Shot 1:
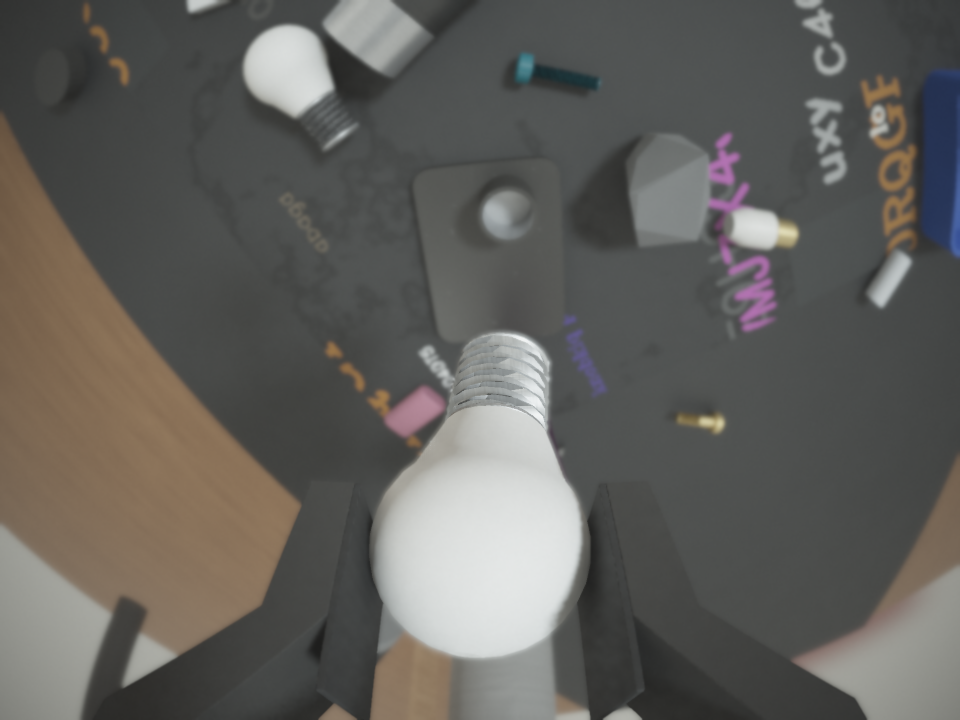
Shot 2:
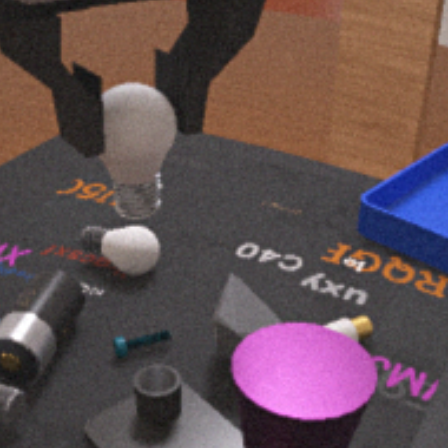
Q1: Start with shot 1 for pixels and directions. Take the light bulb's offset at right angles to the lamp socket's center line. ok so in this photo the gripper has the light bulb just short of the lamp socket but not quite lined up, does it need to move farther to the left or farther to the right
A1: farther to the right

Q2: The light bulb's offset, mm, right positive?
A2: -3.7 mm

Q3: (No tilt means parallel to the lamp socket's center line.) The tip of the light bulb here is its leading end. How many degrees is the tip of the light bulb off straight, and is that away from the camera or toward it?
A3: 10°, toward the camera

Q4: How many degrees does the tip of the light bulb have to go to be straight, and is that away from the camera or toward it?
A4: 10°, away from the camera

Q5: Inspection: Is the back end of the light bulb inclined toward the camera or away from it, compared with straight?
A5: The back end is inclined 10° away from the camera.

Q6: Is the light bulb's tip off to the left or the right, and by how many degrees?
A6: The right, 7°

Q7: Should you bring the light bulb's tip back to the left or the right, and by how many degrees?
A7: The left, 7°

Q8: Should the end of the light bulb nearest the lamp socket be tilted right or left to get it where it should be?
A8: left
